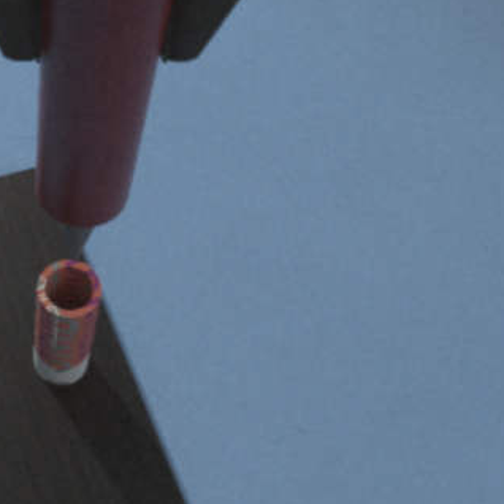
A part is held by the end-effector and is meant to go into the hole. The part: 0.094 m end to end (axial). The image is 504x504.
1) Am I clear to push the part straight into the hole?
Yes. It's lined up and straight, so guide it straight in.

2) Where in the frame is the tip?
[74, 255]

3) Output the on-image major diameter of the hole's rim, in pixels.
50 px

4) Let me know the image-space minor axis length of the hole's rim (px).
44 px

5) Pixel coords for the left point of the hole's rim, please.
[44, 285]

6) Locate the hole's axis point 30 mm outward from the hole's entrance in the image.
[78, 213]

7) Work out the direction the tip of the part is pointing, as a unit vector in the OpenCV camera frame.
[-0.03, 0.42, 0.91]

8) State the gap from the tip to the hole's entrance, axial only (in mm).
14.8 mm

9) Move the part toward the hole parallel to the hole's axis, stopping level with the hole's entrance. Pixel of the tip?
[69, 288]

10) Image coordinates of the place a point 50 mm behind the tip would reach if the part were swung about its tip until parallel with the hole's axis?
[95, 86]

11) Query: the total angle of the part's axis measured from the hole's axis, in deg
0 degrees
